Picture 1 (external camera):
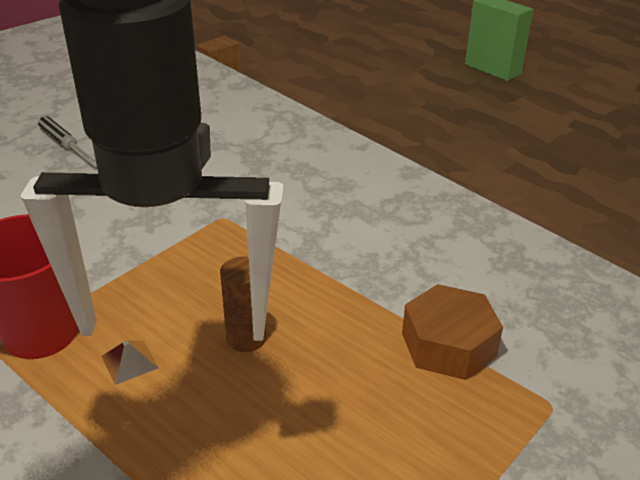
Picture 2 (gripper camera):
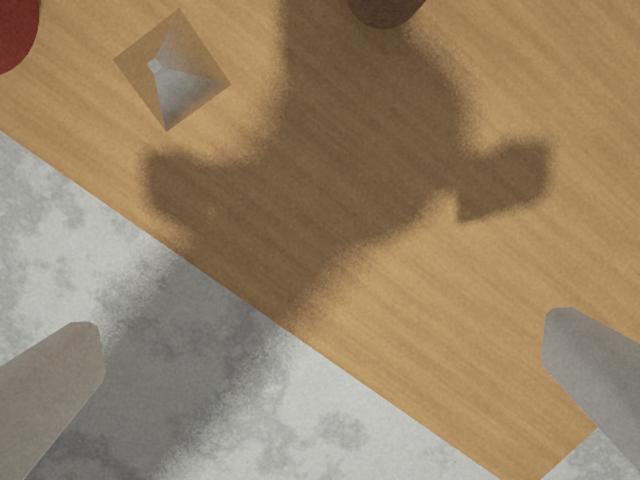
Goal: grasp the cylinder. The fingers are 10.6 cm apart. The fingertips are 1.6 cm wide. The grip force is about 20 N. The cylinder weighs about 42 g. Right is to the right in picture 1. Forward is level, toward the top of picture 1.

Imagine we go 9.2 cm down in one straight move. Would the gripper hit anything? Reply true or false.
false
